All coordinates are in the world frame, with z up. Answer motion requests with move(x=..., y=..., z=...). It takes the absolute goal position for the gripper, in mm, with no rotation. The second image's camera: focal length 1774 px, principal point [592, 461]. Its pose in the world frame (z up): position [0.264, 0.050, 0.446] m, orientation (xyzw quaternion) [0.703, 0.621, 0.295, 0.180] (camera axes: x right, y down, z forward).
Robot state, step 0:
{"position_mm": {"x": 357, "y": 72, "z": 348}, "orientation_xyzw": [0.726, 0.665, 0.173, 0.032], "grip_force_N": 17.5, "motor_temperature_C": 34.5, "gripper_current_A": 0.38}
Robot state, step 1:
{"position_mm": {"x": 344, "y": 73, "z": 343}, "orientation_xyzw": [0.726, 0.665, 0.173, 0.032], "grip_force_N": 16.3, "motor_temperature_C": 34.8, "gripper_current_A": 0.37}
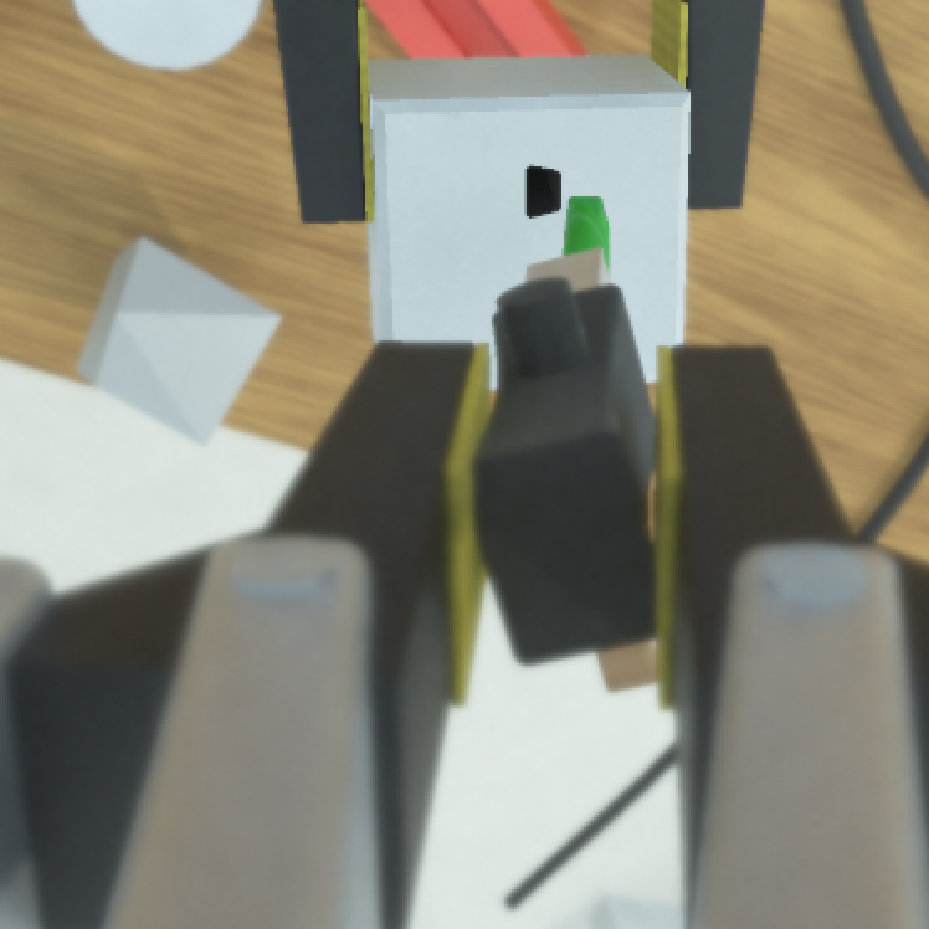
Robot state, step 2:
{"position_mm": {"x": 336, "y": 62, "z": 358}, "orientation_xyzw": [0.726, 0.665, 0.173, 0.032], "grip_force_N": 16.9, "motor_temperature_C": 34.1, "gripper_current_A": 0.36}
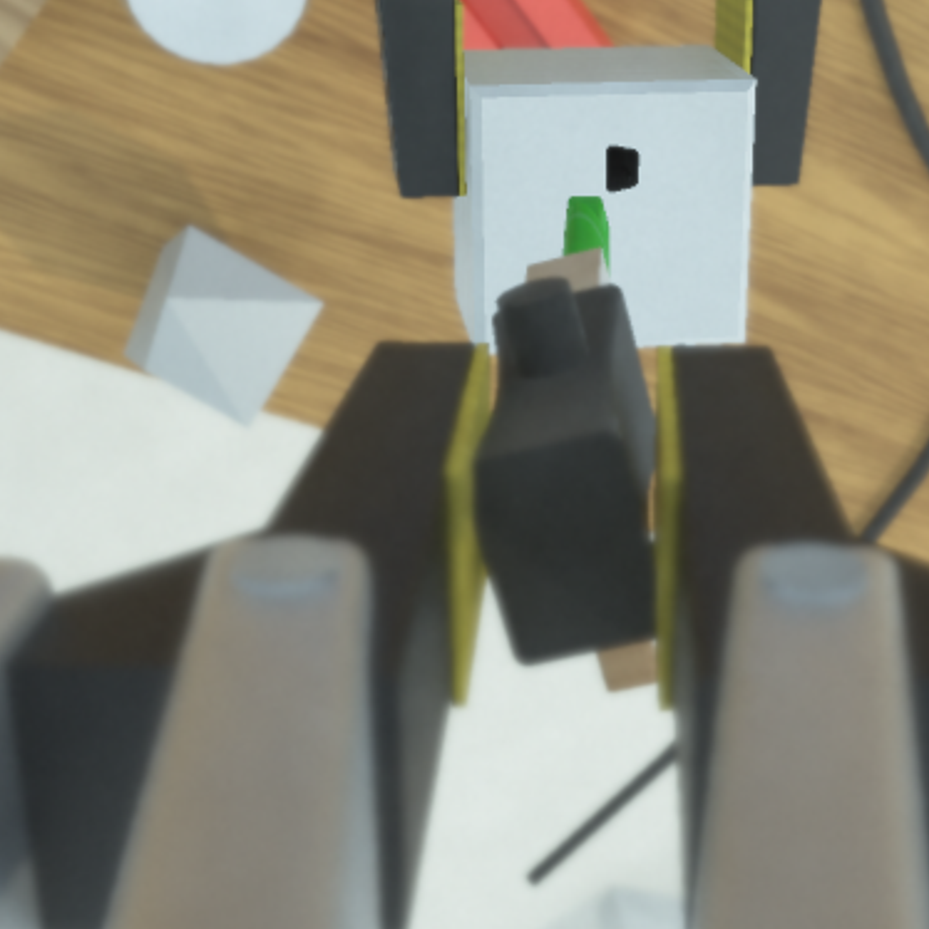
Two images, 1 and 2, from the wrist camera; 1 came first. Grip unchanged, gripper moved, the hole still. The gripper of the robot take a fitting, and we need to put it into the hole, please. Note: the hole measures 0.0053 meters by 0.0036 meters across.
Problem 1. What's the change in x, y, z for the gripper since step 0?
{"x": -21, "y": -10, "z": 10}
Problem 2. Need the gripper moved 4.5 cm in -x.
move(x=291, y=62, z=358)
